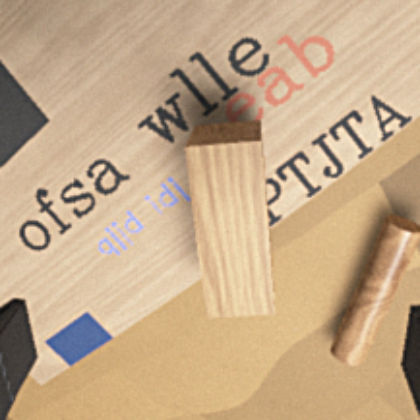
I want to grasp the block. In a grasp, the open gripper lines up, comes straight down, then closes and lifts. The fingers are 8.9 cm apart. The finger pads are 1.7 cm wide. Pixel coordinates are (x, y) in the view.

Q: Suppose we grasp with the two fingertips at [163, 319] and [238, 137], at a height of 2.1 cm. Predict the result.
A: A finger hits the block on the way in.
